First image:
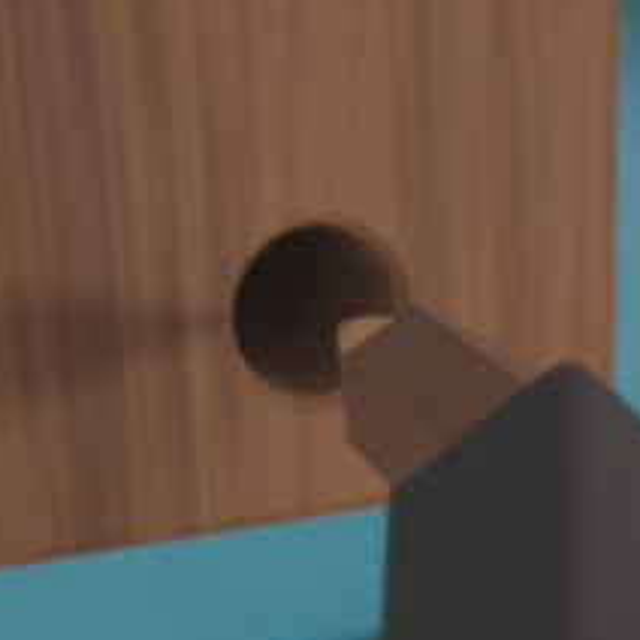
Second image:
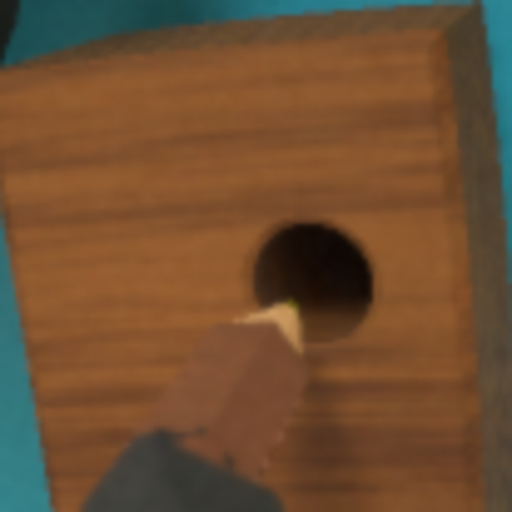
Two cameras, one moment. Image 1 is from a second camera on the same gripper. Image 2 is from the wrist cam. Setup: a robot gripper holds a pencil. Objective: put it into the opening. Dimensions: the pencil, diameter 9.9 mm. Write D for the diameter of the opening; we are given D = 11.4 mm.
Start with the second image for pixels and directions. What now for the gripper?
Swing the pencil's tail end 5 degrees up in the image, pivoting on its leading end. Then slide it straight in.
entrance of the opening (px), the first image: [318, 314]
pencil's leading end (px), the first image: [345, 327]
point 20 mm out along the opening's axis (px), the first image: [434, 391]
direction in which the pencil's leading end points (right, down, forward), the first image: [-0.26, -0.40, 0.88]
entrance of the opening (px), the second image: [310, 286]
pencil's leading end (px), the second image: [291, 306]
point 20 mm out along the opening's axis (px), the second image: [264, 344]
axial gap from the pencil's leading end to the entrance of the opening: 0.0062 m
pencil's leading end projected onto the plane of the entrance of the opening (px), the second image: [305, 290]
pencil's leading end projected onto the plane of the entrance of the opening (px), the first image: [312, 306]
